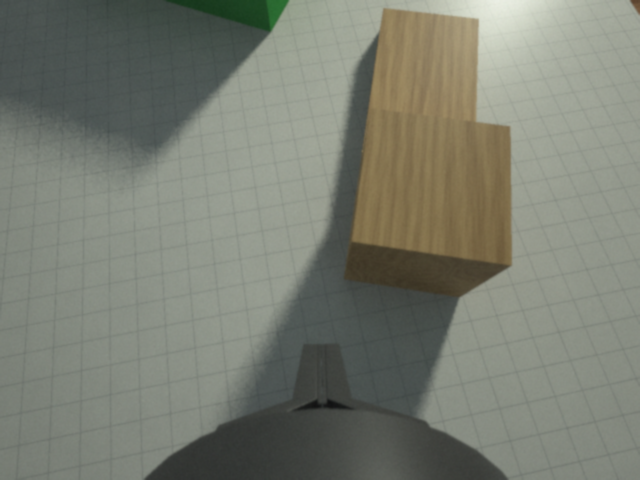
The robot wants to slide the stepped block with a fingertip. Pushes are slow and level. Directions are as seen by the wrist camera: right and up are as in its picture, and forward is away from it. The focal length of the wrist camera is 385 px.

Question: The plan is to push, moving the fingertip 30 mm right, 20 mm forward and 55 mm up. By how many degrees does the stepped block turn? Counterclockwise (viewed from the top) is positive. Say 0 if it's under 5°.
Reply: 0

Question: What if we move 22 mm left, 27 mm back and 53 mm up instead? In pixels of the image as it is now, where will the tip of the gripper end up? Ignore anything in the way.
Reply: (232, 183)

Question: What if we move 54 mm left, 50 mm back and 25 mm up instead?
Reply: (29, 322)
